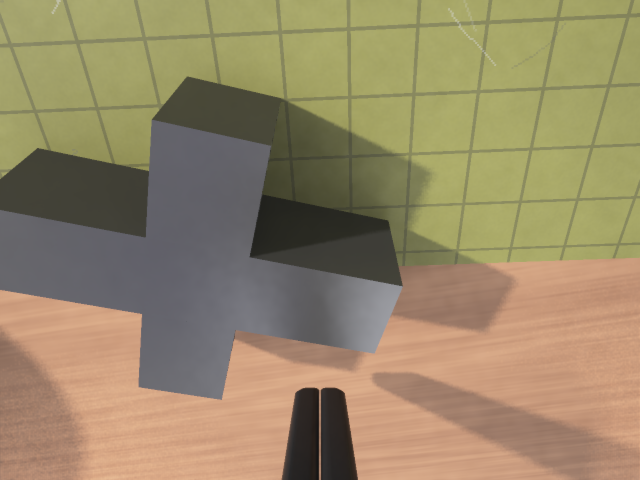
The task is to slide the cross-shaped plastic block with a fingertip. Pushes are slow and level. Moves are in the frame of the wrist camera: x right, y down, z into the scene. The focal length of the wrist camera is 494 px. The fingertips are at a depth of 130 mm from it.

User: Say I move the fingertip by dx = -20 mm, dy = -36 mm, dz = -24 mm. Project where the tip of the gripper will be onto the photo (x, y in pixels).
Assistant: (228, 258)

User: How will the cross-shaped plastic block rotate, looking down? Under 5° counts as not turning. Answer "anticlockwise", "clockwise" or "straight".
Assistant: anticlockwise

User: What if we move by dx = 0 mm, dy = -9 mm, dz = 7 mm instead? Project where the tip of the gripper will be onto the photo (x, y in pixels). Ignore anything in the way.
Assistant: (320, 353)

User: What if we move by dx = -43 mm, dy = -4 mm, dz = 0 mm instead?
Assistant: (155, 379)

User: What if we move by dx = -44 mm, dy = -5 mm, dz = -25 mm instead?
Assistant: (114, 405)

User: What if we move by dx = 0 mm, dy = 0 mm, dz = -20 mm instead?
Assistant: (320, 420)

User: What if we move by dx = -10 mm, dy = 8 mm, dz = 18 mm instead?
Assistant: (286, 401)
